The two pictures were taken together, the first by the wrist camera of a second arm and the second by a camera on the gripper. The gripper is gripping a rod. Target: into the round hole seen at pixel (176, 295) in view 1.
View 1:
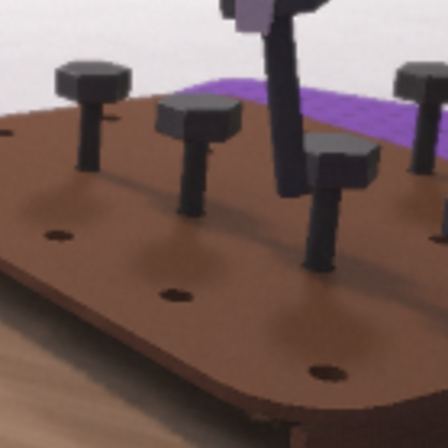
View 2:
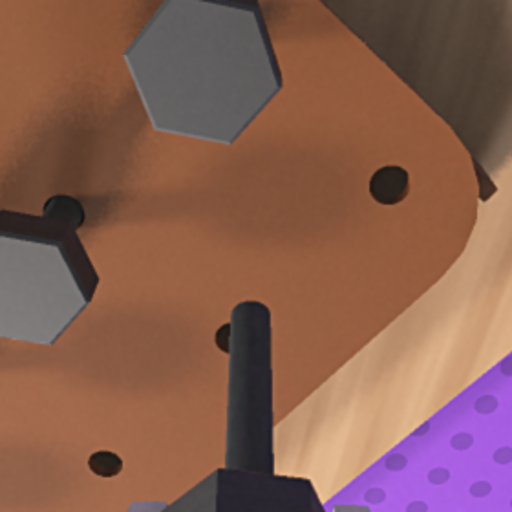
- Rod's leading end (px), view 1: (292, 194)
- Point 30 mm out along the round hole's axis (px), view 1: (189, 142)
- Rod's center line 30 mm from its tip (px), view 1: (277, 26)
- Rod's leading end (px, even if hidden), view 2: (250, 313)
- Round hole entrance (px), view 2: (233, 338)
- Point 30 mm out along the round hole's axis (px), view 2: (225, 452)
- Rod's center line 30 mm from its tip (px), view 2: (249, 496)
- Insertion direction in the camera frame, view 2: [-0.01, -0.48, 0.87]
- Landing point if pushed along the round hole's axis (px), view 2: (253, 240)
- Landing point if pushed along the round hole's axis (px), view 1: (279, 317)
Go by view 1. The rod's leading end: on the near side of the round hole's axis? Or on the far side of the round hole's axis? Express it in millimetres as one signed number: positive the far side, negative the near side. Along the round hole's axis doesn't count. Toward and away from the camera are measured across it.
-5.3
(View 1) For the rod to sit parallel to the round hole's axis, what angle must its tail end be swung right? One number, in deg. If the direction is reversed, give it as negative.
10
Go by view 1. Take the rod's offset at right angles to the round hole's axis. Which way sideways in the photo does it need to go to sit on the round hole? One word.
left
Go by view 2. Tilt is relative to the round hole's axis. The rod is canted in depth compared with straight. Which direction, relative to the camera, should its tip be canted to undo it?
Away from the camera
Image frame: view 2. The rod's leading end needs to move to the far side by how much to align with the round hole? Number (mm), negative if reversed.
19.0
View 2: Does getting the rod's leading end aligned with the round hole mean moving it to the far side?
Yes
